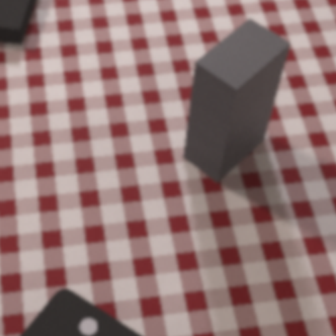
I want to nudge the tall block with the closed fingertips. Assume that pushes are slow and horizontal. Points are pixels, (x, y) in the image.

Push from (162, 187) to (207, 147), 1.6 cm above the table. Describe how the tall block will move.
It slides along with almost no turn.
